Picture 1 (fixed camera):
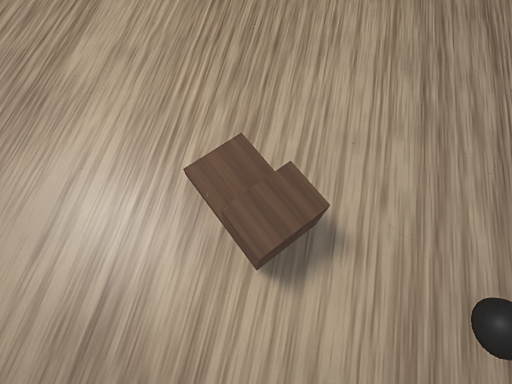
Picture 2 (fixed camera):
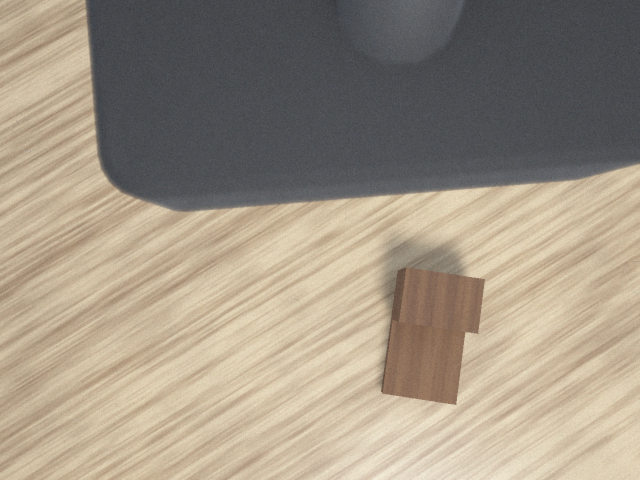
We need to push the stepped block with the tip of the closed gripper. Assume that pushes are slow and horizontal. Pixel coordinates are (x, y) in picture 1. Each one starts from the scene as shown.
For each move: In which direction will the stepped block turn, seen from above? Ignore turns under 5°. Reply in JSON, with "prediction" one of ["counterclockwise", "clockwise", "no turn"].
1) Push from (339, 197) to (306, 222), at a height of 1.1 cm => {"prediction": "clockwise"}
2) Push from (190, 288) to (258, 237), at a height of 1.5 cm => {"prediction": "counterclockwise"}
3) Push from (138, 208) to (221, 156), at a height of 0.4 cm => {"prediction": "clockwise"}
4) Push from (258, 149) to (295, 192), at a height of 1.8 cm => {"prediction": "clockwise"}
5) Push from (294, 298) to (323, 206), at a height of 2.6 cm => {"prediction": "counterclockwise"}
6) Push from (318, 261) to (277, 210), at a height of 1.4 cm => {"prediction": "counterclockwise"}
